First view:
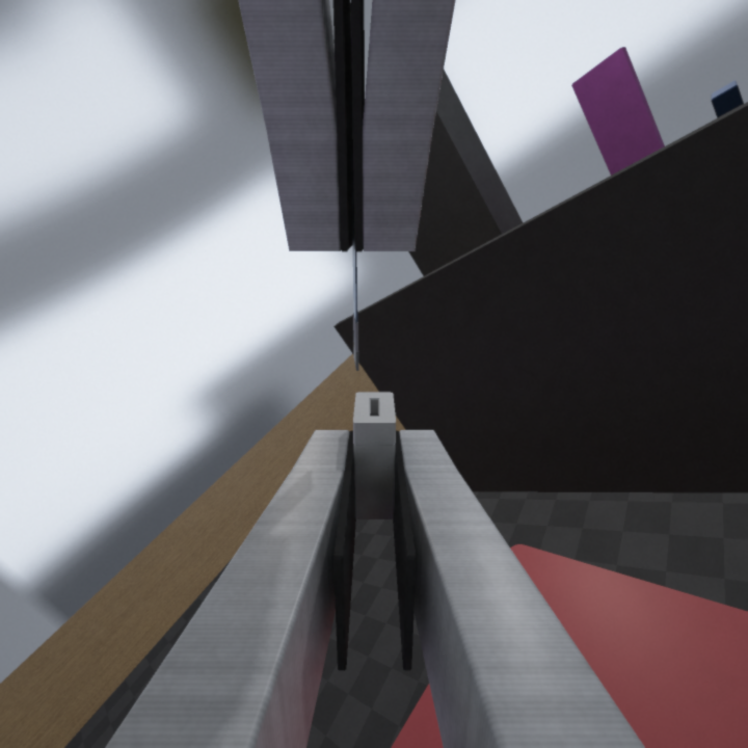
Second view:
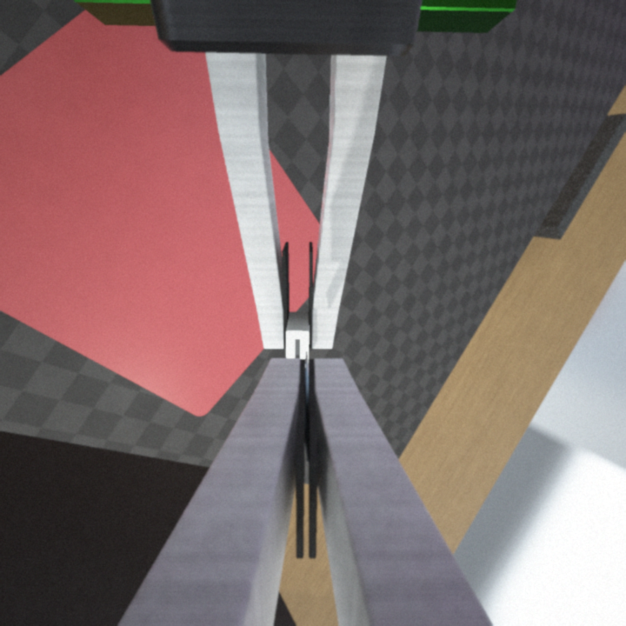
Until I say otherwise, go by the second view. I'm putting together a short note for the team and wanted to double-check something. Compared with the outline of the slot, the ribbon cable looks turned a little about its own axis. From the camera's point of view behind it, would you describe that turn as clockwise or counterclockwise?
Counterclockwise
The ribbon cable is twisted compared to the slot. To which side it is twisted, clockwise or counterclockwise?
Counterclockwise
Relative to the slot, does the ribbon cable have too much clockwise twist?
No.
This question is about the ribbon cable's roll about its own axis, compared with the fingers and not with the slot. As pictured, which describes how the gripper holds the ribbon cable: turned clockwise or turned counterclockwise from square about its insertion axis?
It's held turned counterclockwise from square.
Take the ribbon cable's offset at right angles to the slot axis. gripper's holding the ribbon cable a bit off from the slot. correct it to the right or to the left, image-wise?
to the left
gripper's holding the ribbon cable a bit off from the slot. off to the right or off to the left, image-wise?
to the right
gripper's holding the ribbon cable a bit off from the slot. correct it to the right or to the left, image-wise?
to the left
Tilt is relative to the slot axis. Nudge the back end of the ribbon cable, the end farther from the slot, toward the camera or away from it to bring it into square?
Away from it
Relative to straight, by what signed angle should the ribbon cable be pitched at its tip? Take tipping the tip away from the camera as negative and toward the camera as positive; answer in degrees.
+3°
